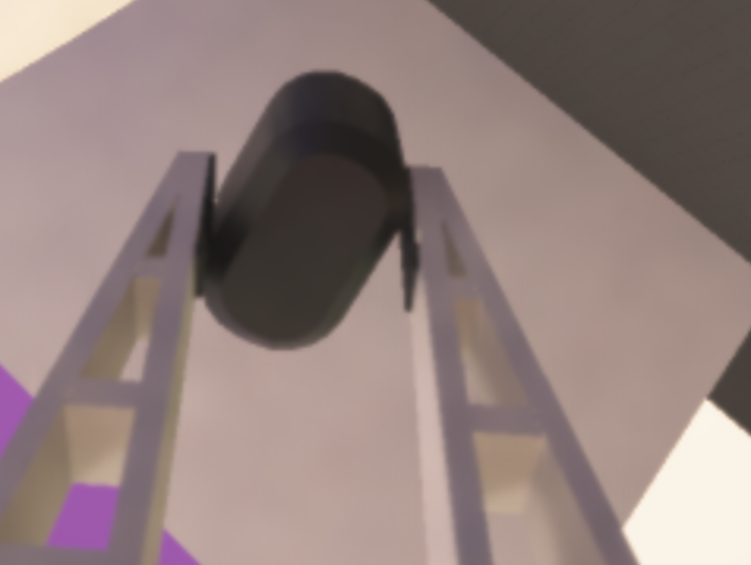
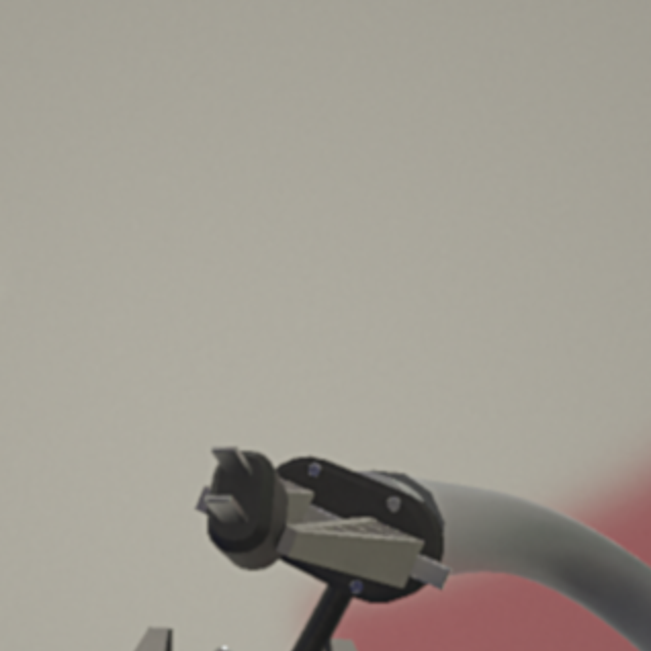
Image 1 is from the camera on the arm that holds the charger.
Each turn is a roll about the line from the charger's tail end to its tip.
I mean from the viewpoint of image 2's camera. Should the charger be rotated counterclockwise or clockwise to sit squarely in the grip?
clockwise

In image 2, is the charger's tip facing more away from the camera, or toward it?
toward

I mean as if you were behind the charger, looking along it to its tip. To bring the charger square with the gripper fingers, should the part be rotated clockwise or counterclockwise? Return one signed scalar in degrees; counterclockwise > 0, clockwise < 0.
25

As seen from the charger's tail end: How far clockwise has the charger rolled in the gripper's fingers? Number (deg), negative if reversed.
25
